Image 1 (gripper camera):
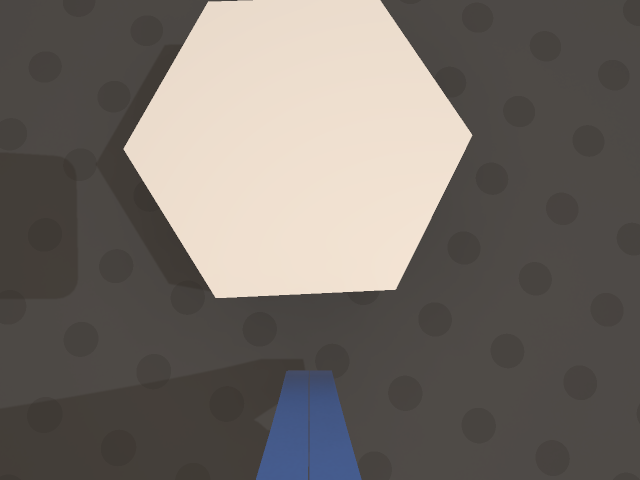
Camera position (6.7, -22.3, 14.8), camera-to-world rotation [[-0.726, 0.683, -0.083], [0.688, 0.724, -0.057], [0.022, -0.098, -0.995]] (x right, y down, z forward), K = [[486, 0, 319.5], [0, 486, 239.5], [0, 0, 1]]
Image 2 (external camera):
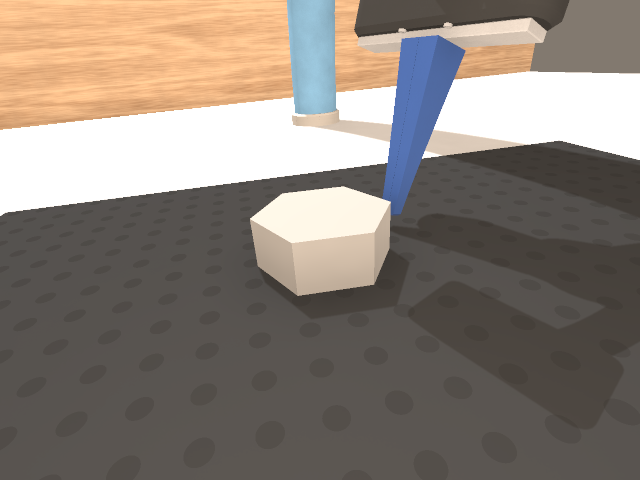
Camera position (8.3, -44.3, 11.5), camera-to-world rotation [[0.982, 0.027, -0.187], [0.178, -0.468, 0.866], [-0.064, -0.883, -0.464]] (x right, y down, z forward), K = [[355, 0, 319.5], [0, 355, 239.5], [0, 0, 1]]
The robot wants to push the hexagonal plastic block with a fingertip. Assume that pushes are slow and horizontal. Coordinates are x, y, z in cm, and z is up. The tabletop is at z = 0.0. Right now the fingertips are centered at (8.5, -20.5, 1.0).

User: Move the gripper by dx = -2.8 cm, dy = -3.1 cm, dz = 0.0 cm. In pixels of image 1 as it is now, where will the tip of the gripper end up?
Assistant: (304, 230)

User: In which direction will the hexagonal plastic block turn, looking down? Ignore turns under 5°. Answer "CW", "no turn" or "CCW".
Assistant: no turn

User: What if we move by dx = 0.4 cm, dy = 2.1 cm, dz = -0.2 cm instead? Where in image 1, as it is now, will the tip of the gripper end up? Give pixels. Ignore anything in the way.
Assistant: (349, 444)
